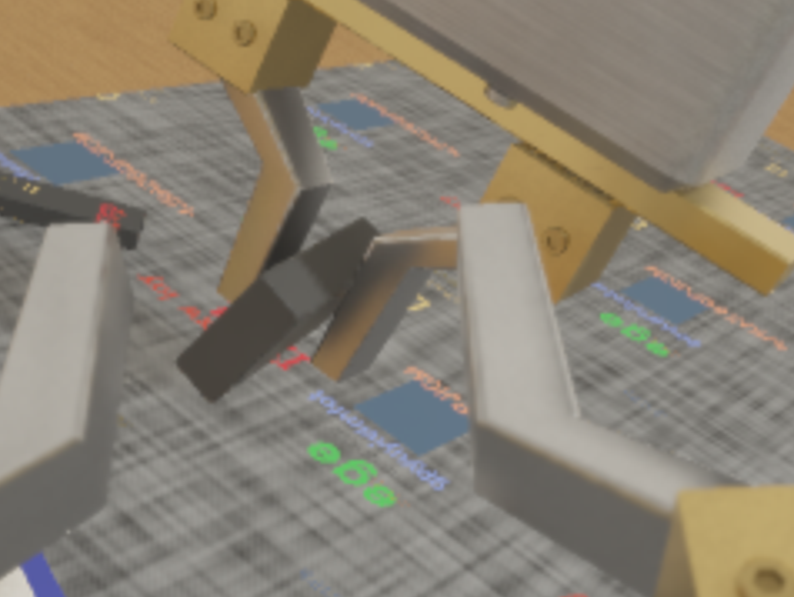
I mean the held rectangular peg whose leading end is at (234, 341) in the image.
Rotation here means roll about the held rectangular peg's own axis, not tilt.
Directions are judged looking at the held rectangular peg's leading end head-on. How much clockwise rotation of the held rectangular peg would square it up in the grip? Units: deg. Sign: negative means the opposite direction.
-18.0
